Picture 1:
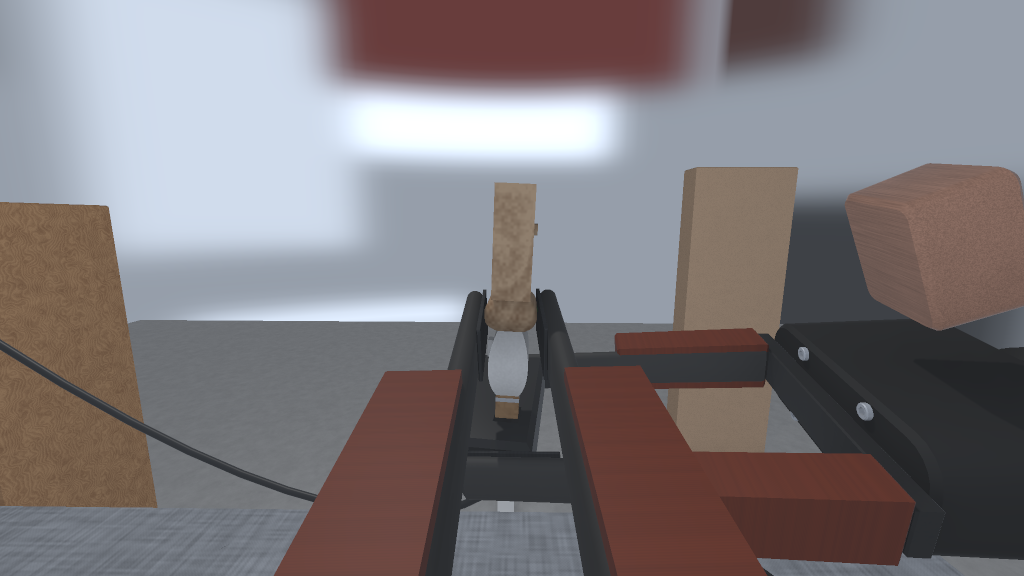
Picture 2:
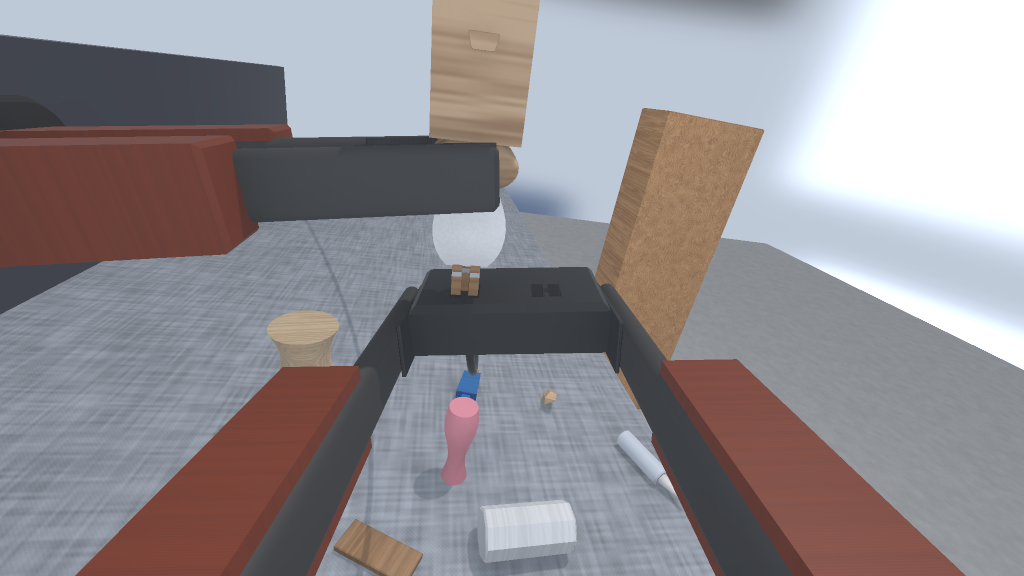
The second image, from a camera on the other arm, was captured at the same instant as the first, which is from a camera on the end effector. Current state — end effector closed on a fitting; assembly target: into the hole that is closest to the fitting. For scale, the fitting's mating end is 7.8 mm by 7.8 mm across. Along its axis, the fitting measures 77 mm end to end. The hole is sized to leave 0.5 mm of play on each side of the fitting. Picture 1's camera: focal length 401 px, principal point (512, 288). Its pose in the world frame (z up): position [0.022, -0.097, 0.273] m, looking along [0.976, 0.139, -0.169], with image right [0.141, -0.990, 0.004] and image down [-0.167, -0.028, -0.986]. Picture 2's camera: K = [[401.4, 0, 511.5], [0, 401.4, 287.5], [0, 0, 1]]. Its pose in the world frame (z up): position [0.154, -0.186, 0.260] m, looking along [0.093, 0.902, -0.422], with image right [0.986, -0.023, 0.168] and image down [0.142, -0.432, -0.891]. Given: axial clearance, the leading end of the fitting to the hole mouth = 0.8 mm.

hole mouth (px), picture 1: (507, 414)
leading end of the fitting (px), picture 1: (507, 412)
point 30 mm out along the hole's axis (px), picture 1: (504, 337)
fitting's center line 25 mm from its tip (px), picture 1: (510, 345)
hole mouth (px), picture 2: (465, 291)
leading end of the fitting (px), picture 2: (464, 289)
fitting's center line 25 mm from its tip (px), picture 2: (470, 208)
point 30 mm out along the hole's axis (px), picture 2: (458, 191)
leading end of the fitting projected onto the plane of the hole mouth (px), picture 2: (464, 291)
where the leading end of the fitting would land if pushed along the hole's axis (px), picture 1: (507, 414)

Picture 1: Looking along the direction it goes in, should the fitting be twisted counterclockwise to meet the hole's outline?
No.

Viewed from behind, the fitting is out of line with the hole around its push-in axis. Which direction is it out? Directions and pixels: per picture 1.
Counterclockwise

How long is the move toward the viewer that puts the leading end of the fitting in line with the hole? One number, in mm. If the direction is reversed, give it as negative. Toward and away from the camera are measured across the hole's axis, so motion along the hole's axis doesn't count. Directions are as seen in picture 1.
-0.3

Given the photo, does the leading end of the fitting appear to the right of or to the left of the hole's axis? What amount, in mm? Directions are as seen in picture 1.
0.0 mm

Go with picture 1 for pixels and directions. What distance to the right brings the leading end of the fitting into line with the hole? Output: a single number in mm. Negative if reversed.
0.0

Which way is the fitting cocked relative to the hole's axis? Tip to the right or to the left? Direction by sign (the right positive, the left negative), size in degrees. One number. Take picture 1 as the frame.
-4

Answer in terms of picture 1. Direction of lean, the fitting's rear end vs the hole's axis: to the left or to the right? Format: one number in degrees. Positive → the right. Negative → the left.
+4

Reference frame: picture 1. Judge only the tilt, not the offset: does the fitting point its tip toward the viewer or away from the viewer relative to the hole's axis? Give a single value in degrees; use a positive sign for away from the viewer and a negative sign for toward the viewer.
-7
